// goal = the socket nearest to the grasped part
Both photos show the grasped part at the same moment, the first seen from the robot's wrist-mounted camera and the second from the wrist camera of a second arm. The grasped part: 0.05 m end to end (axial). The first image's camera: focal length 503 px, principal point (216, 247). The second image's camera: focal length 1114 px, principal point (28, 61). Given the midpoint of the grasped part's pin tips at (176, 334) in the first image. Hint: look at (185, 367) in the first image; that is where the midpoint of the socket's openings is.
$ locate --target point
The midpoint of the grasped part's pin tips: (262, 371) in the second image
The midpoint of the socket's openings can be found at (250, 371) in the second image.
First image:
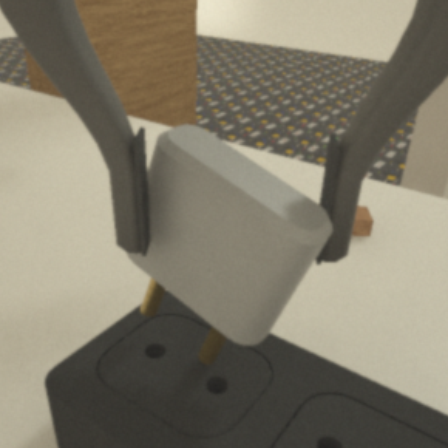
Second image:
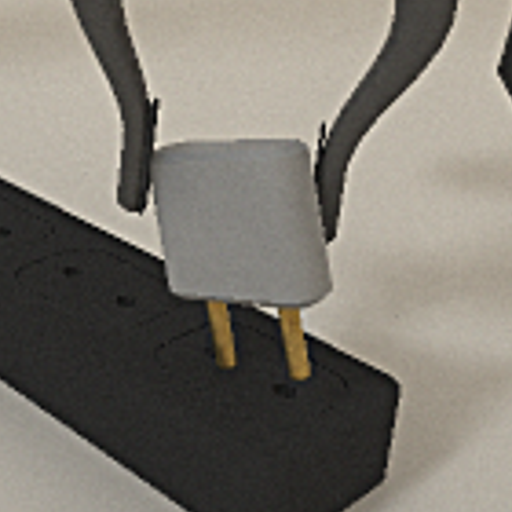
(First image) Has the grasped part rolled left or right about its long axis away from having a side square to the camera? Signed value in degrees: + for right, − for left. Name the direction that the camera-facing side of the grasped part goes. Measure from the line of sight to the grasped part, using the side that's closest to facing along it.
-20

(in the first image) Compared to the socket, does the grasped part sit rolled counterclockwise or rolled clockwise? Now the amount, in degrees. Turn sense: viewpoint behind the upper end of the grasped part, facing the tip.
2 degrees counterclockwise

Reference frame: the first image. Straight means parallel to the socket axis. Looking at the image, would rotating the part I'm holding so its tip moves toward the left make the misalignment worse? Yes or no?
Yes

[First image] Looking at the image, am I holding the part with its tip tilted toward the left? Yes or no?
Yes

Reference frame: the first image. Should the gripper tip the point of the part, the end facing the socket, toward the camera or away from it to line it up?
Toward the camera

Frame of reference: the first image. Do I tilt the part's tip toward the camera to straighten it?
Yes.

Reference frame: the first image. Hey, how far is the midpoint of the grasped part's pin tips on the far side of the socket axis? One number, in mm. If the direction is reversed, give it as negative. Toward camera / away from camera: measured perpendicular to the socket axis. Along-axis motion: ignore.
7

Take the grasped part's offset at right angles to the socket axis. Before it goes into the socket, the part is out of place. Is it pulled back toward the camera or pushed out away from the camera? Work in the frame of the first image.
Pushed out

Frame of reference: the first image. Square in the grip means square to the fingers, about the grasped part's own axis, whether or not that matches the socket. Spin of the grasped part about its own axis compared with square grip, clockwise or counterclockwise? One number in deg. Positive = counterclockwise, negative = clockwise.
-32

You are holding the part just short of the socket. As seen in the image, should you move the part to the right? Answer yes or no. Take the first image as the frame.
Yes
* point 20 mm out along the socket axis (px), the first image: (184, 301)
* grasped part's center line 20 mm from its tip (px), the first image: (200, 280)
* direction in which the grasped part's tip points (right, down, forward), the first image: [-0.31, 0.72, 0.62]
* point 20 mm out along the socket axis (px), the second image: (261, 290)
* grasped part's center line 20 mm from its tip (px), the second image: (246, 281)
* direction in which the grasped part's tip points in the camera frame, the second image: [0.18, 0.98, 0.06]
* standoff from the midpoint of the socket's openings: 4 mm
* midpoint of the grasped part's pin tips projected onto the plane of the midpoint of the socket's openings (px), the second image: (260, 389)
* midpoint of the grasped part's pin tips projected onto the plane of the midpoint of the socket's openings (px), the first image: (176, 347)

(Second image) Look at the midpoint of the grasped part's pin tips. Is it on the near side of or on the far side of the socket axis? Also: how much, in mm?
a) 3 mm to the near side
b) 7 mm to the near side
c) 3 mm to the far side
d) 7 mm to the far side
b
